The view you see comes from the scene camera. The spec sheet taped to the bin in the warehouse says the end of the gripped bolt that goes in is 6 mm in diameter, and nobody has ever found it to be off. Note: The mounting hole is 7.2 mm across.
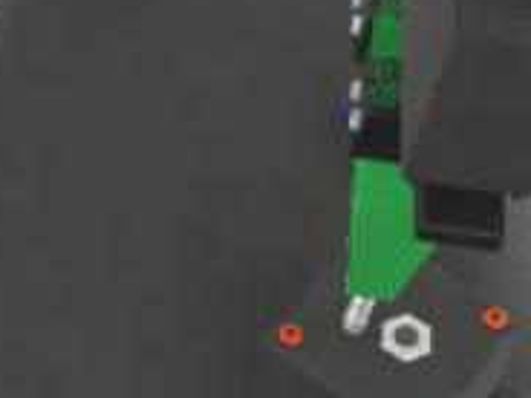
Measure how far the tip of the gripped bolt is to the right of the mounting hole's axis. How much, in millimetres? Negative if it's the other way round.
-14
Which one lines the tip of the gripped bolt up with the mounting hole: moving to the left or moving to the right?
right
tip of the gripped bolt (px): (353, 324)
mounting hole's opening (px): (406, 336)
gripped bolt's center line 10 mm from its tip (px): (361, 304)
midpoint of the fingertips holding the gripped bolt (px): (369, 272)
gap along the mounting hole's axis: 0 mm
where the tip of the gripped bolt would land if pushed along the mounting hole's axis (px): (353, 325)
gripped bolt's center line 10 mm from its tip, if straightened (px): (358, 303)
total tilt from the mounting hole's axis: 5 deg
